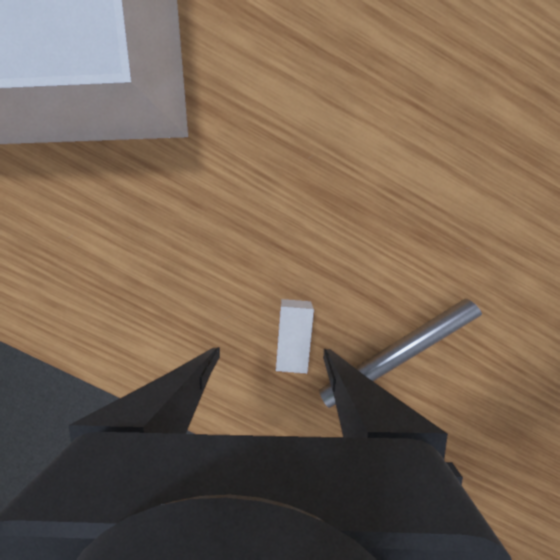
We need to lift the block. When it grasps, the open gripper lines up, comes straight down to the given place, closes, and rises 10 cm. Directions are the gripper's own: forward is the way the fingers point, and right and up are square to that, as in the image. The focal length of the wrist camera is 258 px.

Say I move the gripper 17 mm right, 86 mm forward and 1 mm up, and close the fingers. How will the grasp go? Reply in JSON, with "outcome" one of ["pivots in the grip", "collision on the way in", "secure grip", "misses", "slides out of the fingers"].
{"outcome": "secure grip"}

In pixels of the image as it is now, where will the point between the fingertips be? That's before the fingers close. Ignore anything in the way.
[293, 310]

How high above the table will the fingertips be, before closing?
16 mm

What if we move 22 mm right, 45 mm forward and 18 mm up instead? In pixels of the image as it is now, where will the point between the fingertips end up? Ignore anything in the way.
[301, 305]

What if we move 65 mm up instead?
[270, 252]

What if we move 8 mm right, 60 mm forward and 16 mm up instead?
[284, 304]

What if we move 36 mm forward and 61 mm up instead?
[273, 253]
